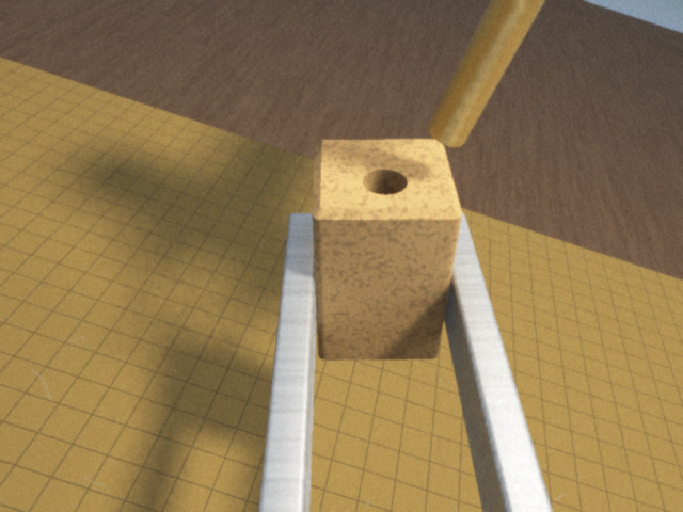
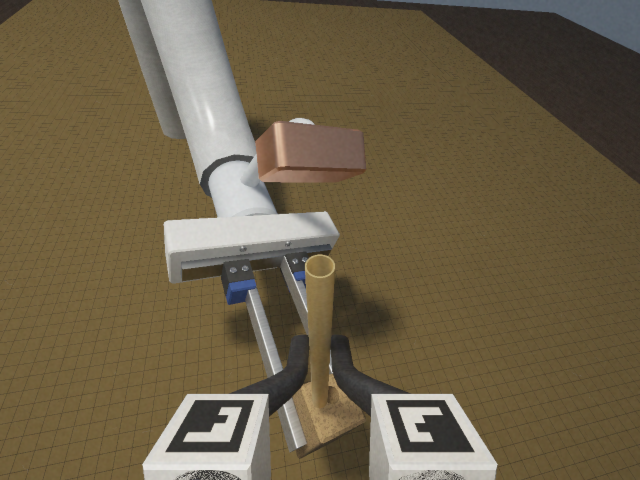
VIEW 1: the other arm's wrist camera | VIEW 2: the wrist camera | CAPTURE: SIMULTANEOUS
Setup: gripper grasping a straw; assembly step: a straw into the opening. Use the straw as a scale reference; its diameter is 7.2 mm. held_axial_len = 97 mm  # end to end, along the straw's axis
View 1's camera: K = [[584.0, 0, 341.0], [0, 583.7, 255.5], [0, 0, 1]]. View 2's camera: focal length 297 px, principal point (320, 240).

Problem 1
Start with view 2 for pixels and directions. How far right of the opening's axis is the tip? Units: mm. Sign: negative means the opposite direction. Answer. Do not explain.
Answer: -9.2

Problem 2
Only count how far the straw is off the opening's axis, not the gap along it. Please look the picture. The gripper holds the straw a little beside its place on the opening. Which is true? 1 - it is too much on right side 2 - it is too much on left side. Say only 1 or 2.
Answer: 2

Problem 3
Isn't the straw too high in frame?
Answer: No

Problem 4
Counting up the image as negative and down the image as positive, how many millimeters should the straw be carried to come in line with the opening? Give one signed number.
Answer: -5.8 mm

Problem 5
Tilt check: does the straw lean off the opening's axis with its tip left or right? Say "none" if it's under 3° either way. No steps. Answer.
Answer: right

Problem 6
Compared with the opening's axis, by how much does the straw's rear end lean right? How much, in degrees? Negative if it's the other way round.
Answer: -18
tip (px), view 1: (446, 133)
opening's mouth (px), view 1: (384, 181)
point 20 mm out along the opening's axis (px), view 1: (390, 81)
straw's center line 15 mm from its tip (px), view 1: (484, 61)
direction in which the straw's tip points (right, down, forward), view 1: [-0.29, 0.63, 0.72]
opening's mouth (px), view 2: (331, 394)
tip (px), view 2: (319, 399)
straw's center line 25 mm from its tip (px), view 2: (319, 379)
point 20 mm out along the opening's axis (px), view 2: (345, 381)
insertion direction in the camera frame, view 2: [-0.31, 0.67, 0.67]
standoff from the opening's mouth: 9.3 mm
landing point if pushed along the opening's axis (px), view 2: (314, 405)
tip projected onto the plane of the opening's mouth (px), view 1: (440, 177)

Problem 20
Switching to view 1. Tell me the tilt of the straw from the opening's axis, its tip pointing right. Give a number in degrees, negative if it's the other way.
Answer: -17

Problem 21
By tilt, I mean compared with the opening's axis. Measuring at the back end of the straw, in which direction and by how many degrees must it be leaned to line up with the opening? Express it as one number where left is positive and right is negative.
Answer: +17°
